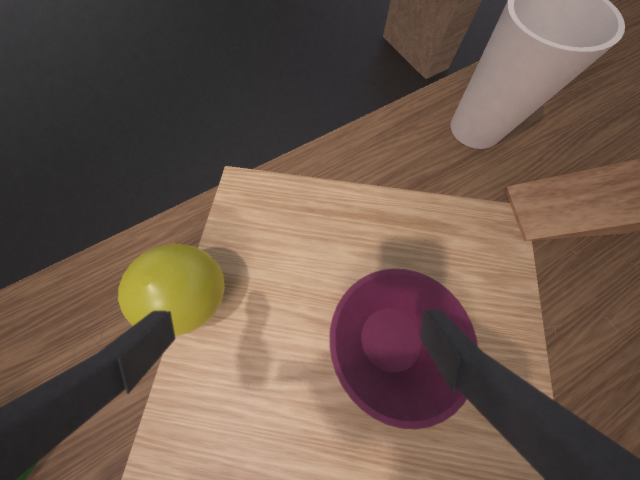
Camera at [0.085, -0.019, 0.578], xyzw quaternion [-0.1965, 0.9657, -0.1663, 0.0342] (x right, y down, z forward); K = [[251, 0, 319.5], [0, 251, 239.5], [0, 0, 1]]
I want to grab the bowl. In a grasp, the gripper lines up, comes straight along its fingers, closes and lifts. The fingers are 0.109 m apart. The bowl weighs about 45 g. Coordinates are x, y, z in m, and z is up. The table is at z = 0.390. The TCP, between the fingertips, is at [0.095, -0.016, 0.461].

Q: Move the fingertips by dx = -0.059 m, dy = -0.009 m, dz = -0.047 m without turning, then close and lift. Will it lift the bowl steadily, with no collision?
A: Yes

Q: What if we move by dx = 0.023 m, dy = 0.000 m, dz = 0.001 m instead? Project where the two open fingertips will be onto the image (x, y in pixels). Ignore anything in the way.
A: [128, 303] and [371, 302]

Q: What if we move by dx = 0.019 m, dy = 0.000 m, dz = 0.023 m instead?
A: [93, 302] and [393, 301]

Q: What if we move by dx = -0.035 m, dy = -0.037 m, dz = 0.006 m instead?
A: [280, 275] and [525, 275]

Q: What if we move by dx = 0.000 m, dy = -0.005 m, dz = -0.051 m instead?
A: [221, 318] and [393, 318]
